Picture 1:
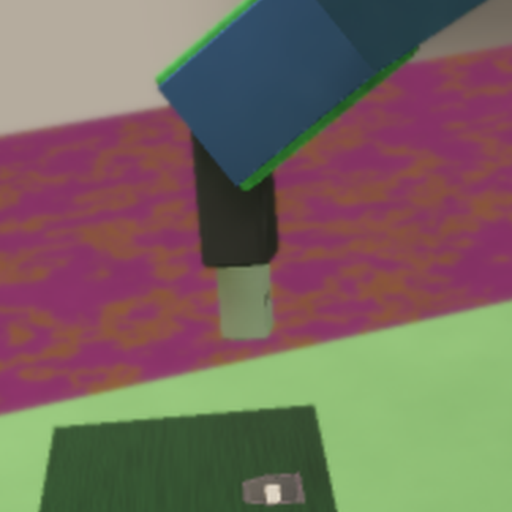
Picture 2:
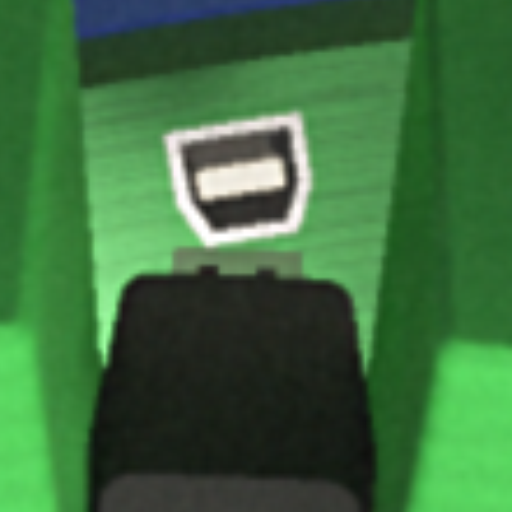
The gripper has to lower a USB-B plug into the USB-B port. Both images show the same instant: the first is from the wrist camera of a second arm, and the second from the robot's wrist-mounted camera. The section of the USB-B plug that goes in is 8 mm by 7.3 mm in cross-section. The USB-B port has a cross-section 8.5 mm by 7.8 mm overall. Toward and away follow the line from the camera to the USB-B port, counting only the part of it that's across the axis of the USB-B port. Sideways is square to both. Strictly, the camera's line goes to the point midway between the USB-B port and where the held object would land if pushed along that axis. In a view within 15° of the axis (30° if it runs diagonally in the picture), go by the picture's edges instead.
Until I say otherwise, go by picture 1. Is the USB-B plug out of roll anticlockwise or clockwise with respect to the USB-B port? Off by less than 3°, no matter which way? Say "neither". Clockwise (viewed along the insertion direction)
Clockwise

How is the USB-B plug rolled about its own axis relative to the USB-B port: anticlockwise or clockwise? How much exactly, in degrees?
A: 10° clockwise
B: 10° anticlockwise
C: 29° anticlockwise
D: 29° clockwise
A

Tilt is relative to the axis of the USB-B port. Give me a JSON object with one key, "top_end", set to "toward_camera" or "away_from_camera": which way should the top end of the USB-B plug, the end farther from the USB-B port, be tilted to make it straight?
{"top_end": "toward_camera"}

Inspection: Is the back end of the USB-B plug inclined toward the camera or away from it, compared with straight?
The back end is inclined 9° away from the camera.

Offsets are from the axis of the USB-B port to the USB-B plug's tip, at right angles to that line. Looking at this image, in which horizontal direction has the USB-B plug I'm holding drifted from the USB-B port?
To the left.

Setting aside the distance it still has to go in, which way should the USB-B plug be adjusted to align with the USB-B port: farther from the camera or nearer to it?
Nearer

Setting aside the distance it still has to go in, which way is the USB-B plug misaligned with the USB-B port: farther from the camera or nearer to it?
Farther
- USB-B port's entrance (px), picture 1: [272, 489]
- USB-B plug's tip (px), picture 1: [247, 334]
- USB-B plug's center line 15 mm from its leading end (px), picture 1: [240, 240]
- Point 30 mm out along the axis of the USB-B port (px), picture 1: [258, 316]
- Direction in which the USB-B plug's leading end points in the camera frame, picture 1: [0.09, 0.98, 0.20]
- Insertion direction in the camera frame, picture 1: [0.11, 0.93, 0.35]
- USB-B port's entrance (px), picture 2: [242, 180]
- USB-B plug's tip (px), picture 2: [236, 299]
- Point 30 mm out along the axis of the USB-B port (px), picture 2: [317, 280]
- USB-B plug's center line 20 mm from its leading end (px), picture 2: [233, 401]
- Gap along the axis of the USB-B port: 25 mm
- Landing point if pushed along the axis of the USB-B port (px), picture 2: [185, 213]
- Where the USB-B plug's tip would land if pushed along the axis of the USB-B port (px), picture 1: [259, 477]
